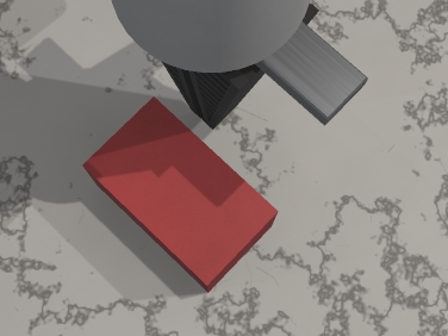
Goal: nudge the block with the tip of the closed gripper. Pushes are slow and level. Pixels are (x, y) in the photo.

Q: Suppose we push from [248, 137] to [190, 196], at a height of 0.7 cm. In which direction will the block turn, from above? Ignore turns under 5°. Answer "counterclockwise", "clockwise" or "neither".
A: neither
